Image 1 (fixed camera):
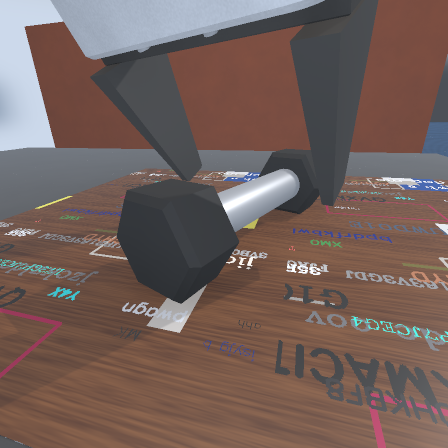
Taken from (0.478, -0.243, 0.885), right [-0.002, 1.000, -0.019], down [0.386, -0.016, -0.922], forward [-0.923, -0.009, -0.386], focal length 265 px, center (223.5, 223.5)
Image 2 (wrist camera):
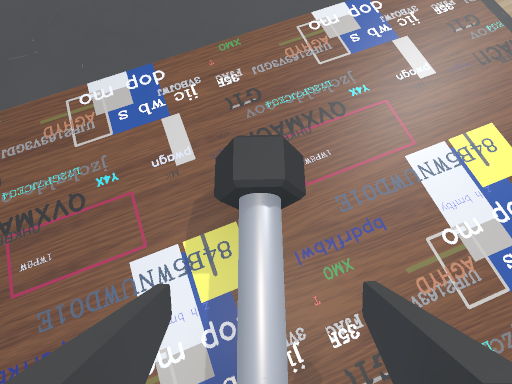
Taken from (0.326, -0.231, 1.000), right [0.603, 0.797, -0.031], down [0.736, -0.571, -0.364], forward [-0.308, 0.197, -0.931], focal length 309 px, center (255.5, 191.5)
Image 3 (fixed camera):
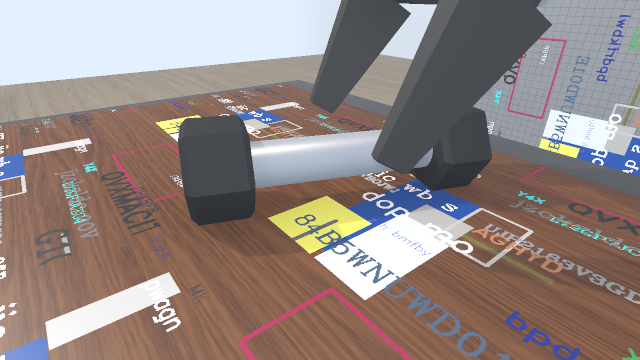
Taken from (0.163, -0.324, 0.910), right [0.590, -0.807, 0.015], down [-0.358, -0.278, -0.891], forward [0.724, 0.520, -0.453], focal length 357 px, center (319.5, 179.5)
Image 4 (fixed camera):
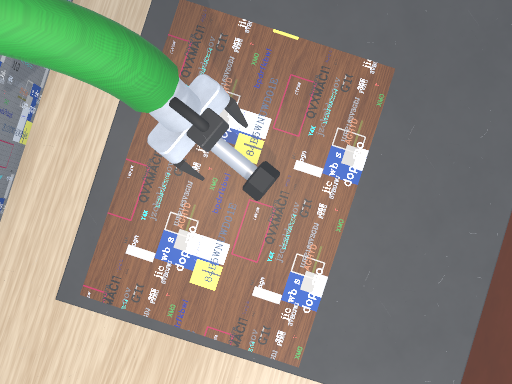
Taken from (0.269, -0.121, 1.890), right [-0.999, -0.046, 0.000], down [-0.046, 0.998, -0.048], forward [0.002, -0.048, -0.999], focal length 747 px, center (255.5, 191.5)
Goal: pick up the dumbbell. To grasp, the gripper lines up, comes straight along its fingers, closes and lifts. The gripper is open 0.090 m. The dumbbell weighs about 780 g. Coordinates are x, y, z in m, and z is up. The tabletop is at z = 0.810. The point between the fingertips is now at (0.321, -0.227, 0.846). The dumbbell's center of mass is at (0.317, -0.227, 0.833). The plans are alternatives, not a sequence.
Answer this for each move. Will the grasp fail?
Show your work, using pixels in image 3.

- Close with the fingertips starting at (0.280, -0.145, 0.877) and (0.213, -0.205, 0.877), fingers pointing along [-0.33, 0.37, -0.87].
Open fingertips: (179, 64) and (108, 111)
Their height above the table: 0.067 m
Way in: clear.
Between the pads: nothing. They close 0.056 m to the side of it.
Answer: Yes.

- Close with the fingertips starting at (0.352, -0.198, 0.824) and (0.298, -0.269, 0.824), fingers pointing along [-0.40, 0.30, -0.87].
Open fingertips: (333, 140) and (394, 207)
Their height above the table: 0.014 m
Way in: clear.
The fingers overlap it by 0.028 m from their tips.
Width at the pads: 0.023 m
Once gripped, the pads press on it head-on.
Weight: about 780 g
Center of mass: (341, 155)
The pads can hold that.
Answer: No.
